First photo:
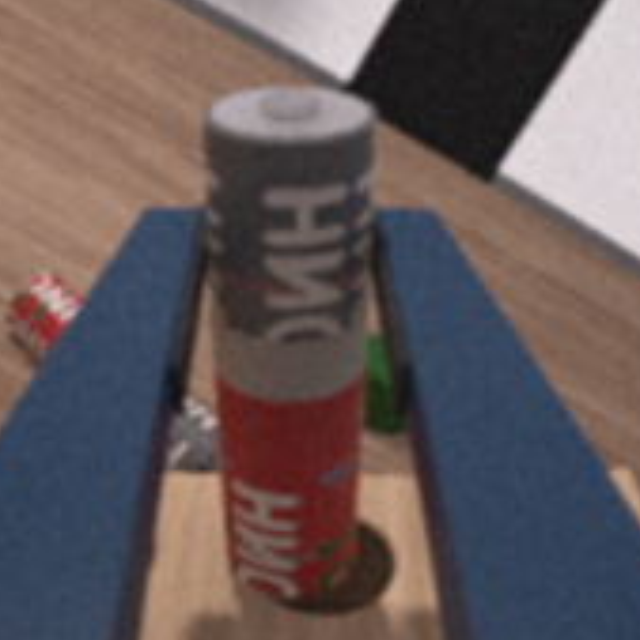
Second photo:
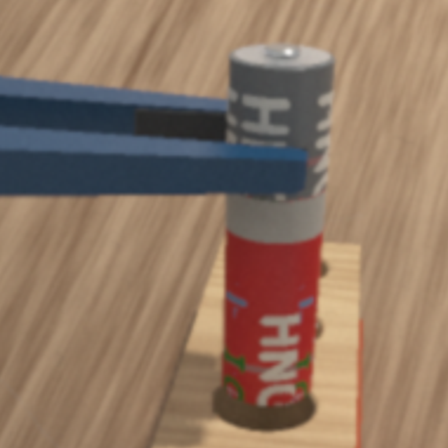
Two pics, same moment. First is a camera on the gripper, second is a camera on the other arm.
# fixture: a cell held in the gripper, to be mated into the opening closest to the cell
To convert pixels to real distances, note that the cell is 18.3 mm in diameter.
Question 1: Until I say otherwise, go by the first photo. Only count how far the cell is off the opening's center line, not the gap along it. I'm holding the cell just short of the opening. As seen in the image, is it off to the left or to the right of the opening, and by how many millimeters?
To the left, 4.8 mm
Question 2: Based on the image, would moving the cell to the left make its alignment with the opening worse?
Yes
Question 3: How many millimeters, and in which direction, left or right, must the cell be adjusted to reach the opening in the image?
4.8 mm, right
